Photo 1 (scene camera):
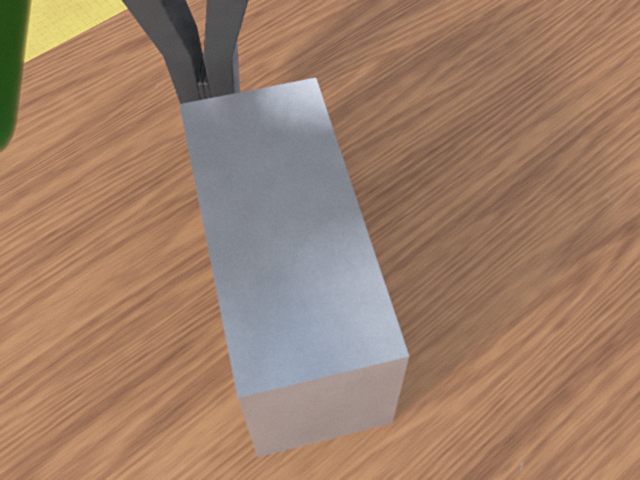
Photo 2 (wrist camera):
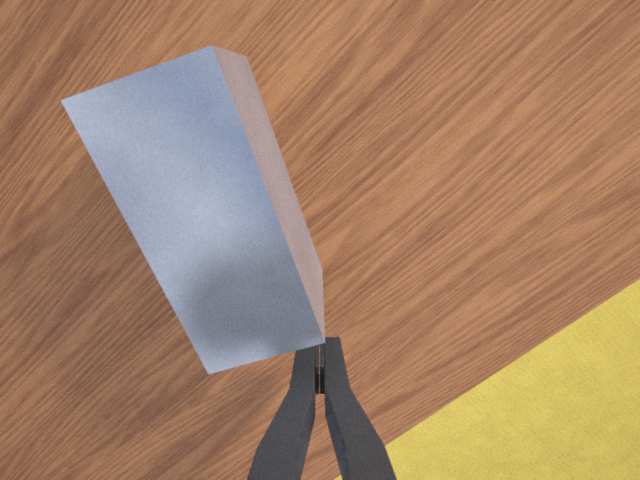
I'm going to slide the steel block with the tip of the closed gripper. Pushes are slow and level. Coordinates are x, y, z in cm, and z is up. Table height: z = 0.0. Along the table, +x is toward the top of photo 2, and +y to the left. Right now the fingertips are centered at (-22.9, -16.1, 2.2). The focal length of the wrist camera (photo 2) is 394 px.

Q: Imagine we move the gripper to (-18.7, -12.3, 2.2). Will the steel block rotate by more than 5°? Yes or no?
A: Yes

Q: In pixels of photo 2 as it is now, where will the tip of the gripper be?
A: (220, 262)

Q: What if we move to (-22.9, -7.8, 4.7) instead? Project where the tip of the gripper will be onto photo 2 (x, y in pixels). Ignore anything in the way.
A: (91, 396)

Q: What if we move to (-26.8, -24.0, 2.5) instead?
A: (489, 423)
